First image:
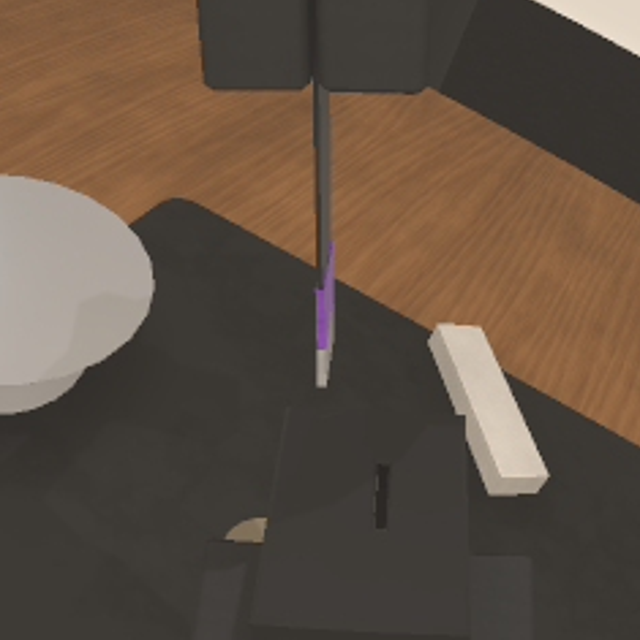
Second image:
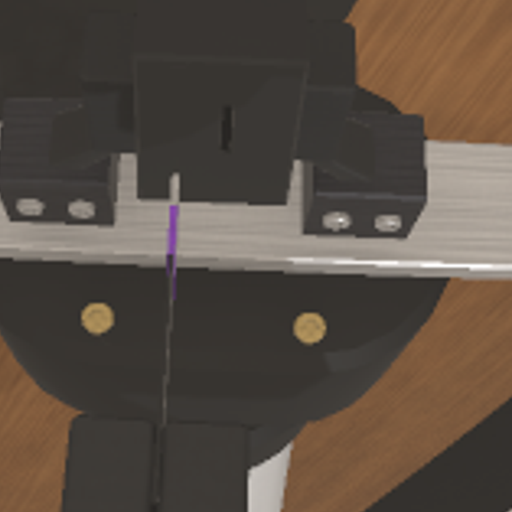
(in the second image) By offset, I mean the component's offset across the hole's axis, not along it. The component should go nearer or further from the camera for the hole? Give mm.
Further, 5 mm.

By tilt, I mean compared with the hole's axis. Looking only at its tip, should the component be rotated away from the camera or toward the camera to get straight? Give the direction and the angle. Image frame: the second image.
Toward the camera, 4°

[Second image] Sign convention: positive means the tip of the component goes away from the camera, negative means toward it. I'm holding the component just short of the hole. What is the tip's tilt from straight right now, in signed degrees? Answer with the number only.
4

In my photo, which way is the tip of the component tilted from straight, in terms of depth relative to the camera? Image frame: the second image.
Away from the camera

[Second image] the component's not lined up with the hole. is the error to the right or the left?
to the left
